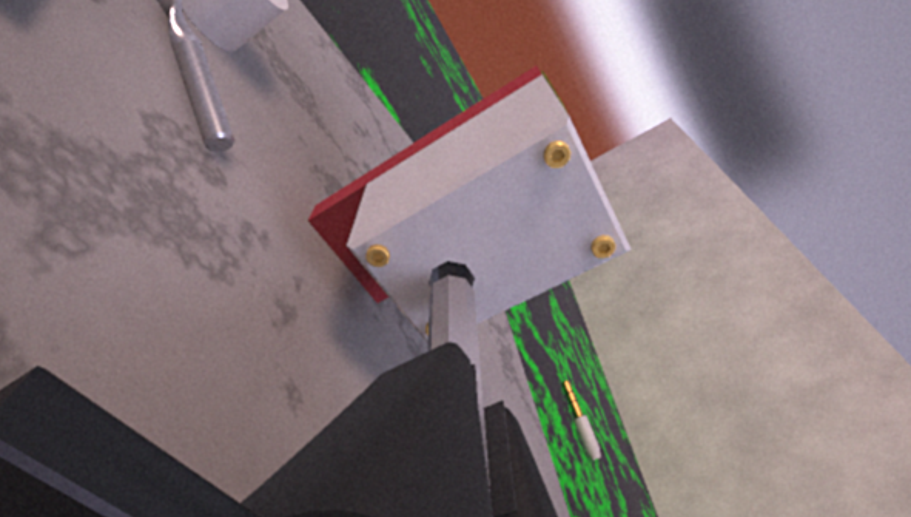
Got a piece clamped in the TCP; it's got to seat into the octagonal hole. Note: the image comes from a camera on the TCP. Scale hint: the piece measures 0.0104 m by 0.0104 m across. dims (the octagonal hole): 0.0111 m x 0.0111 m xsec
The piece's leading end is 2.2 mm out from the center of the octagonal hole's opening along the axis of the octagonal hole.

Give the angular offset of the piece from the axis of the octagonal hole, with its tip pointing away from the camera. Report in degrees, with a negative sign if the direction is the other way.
0

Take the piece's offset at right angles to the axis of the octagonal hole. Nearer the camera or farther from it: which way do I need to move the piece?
Nearer the camera.

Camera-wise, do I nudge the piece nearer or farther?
nearer

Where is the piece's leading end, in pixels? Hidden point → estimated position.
(451, 293)

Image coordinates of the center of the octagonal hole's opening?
(451, 281)

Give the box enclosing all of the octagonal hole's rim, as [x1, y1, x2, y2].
[428, 261, 474, 300]

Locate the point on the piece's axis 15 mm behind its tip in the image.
(452, 330)

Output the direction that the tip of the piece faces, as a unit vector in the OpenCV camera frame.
[0.00, -0.60, 0.80]

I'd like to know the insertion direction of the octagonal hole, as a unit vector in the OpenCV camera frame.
[0.00, -0.59, 0.81]

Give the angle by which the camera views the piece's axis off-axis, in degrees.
34 deg

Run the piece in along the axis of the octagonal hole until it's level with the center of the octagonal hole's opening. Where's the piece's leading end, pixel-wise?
(451, 288)

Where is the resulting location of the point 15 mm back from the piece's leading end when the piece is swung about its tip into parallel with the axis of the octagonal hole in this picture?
(452, 329)

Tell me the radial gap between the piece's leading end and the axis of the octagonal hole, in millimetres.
2.1 mm
